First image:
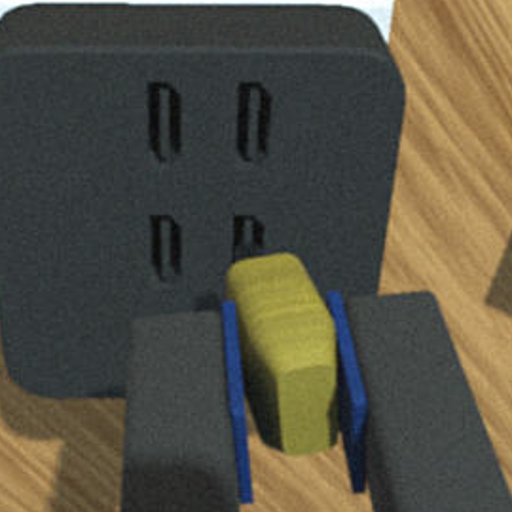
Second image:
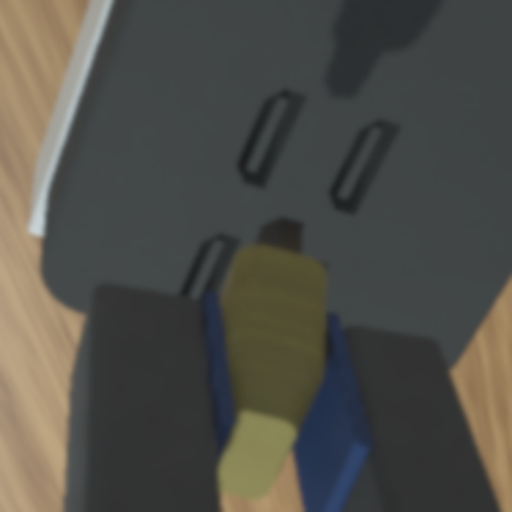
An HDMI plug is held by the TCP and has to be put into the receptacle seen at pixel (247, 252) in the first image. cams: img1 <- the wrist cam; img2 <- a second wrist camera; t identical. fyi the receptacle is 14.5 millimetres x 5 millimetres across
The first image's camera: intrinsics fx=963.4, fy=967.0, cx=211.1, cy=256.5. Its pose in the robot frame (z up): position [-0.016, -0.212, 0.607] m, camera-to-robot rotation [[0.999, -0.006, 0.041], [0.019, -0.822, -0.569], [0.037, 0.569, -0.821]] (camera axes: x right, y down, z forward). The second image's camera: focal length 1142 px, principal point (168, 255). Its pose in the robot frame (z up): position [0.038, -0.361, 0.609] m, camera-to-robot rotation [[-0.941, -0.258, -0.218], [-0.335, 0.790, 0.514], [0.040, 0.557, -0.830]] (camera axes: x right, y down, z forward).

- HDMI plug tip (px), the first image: (253, 285)
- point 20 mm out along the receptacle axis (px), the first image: (256, 329)
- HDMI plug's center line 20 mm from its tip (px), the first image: (286, 360)
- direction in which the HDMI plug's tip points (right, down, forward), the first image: [-0.17, -0.44, 0.88]
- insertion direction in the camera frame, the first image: [-0.04, -0.57, 0.82]
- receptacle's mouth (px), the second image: (267, 138)
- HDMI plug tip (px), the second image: (268, 260)
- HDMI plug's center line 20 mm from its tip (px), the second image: (256, 377)
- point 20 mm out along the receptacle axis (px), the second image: (287, 219)
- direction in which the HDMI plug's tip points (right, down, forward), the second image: [0.13, -0.62, 0.77]
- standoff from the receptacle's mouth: 18.4 mm
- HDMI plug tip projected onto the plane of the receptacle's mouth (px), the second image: (252, 183)
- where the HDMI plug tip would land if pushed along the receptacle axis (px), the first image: (245, 217)
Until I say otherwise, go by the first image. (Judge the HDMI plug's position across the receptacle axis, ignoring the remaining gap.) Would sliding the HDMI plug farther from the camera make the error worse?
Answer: No
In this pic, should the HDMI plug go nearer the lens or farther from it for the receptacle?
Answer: Farther
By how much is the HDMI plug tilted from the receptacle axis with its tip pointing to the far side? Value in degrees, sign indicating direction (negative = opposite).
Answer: 7
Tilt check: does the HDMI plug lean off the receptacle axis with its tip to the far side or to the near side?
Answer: far side
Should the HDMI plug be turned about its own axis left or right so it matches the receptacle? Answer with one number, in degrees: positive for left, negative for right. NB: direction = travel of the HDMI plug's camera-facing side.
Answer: -6
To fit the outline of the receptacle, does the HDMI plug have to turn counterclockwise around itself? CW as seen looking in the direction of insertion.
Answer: no
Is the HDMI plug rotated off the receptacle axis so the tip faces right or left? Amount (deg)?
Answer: left, 8 degrees
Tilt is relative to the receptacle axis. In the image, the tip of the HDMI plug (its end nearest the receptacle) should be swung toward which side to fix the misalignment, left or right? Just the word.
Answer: right
